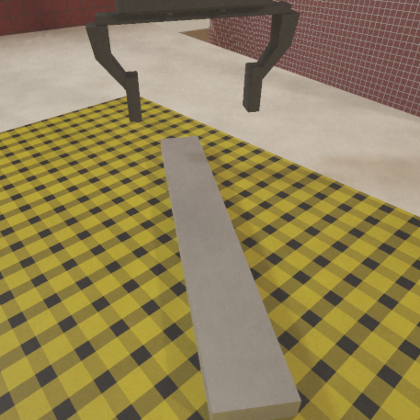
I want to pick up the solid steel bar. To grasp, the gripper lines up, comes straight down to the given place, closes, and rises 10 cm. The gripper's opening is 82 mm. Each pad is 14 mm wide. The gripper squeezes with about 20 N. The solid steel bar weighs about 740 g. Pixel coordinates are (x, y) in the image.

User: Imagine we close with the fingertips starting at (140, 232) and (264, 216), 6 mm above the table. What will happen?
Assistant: It's held firmly, and lifts cleanly.
